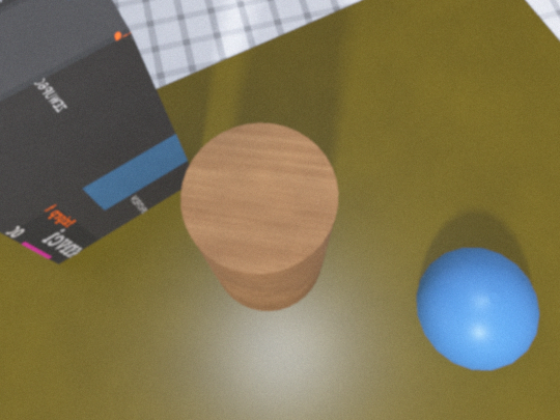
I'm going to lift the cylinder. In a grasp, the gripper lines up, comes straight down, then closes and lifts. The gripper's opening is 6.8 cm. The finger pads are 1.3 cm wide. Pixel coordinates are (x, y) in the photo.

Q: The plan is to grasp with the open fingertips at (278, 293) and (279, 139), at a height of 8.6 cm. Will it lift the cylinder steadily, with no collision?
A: Yes.
